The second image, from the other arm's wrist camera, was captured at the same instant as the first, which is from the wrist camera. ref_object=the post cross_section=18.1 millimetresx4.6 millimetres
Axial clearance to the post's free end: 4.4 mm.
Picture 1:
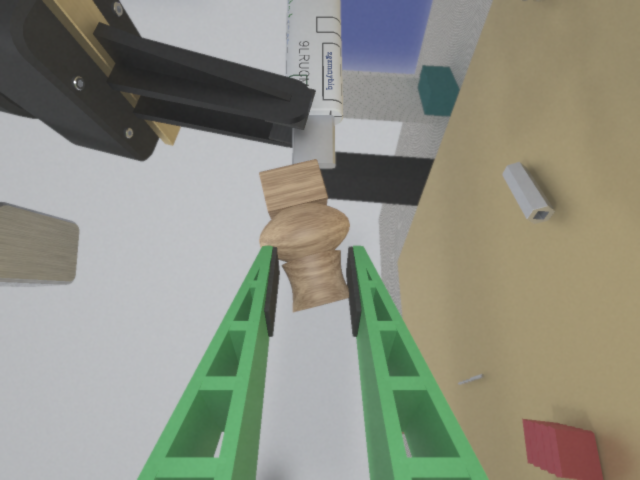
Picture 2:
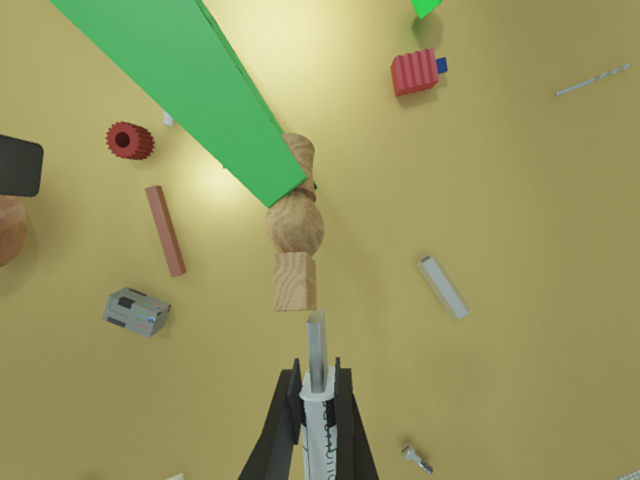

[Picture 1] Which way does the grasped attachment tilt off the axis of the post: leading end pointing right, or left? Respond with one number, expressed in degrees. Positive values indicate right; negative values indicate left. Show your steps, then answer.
Leading end at [288, 170]
50 mm back along its center line: [320, 292]
If it were straight, that would be at [286, 297]
The difference has a component of 34.0 px right
At about 2.75 px/mm, that's 34.0 / 2.75 = 12.4 mm
Its rear end leans asin(12.4 / 50) = 14° that way, so its leading end points left
=> -14

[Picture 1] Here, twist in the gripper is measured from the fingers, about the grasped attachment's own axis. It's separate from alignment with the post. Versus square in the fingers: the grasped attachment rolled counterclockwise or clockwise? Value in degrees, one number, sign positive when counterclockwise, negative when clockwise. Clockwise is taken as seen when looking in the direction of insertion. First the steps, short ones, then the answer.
Across its leading end, its midline runs from [260, 177] to [316, 164]
Square in the fingers, that would run from [260, 177] to [316, 164]
So it's rolled about 0°
=> 0

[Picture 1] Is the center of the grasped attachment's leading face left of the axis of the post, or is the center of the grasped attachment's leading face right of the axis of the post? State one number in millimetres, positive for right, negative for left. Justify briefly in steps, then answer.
Leading end at [288, 170], post at [313, 165]
Gap along the axis ≈ 4.4 mm
Pushed straight on, it lands at [288, 160]
Its miss has a component of 24.8 px left
Scale that way ≈ 2.43 px/mm
Offset = 24.8 / 2.43 = 10.2 mm
=> -10.2

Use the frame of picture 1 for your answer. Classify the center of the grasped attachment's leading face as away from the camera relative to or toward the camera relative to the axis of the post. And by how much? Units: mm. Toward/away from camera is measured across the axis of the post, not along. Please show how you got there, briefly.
Picture 1: leading end at [288, 170], post at [313, 165]
Picture 2: leading end at [297, 310], post at [316, 315]
Let g be the gap along the axis, d the offset away from picture 1's camera, and s the offset to the right in picture 1
s ≈ -10.2 mm
In picture 1 it looks 1.9 mm out along the axis: 0.89 g + 0.45 d + 0.02 s = 1.9
In picture 2 it looks -5.7 mm across the axis (right is positive): 0.99 d + 0.16 s = -5.7
Solving: g = 4.4 mm, d = -4.1 mm
=> toward, 4.1 mm
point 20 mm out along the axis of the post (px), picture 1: [313, 211]
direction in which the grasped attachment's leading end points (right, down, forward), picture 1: [-0.25, -0.94, 0.23]
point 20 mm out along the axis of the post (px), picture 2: [312, 257]
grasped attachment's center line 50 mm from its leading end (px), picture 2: [294, 161]
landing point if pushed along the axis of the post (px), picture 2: [298, 324]
